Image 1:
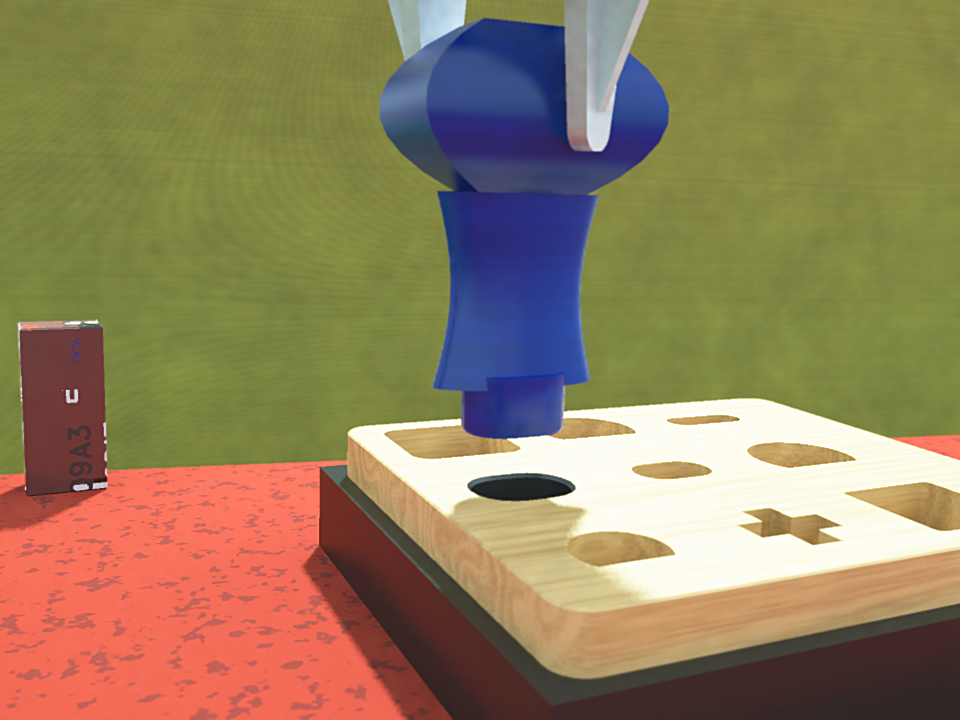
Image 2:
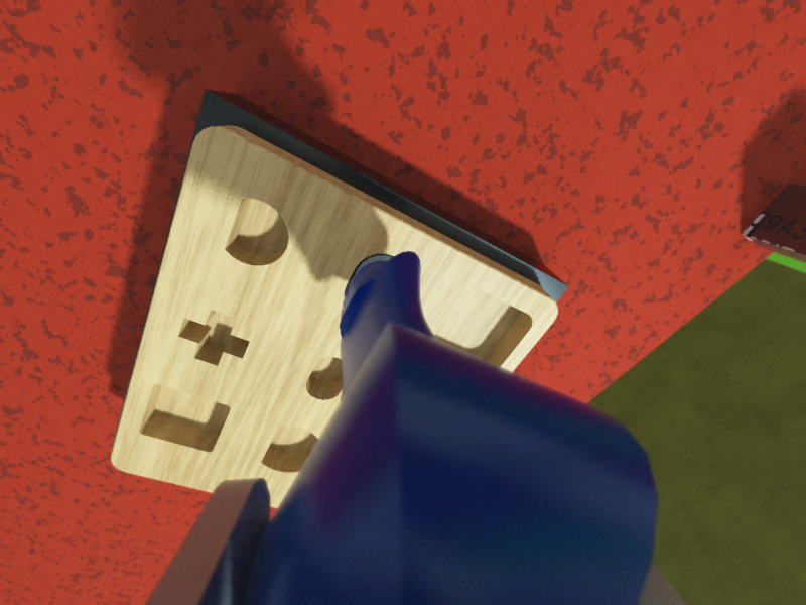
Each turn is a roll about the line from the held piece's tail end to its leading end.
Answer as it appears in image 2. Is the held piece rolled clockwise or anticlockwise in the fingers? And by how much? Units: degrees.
Clockwise, 30°

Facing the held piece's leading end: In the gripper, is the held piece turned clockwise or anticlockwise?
Anticlockwise

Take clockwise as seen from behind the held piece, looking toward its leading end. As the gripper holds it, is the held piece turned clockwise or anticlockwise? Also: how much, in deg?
Clockwise, 30°

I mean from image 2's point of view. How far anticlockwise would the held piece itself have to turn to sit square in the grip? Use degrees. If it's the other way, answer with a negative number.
30
